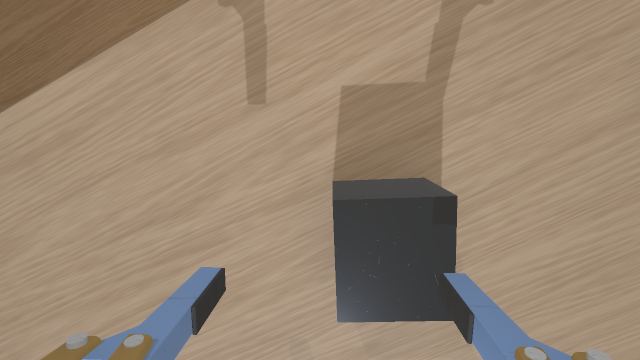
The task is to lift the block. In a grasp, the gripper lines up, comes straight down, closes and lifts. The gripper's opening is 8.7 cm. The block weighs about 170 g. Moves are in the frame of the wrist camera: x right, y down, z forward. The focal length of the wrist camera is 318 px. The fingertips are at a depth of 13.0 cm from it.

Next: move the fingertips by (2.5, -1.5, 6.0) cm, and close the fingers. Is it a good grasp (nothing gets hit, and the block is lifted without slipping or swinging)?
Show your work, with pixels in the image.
Open fingertips: (296, 223) and (442, 226)
Their height above the table: 1.2 cm
Way in: clear.
The fingers overlap it by 4.1 cm from their tips.
Width at the pads: 5.6 cm
Once gripped, the pads press on it head-on.
Weight: about 170 g
Center of mass: (385, 242), 0.5 cm horizontally from the middle of where it's gripped
The pads can hold that.
Answer: Yes.
